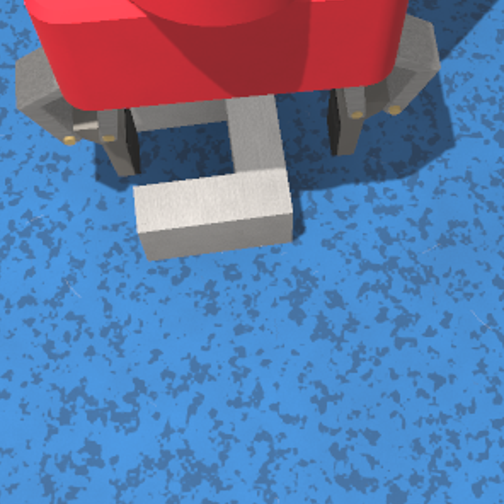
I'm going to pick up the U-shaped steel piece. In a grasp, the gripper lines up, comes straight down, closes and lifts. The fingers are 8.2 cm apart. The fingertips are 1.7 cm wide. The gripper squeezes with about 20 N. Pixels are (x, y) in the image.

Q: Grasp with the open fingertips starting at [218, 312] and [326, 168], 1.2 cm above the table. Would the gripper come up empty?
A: Yes.
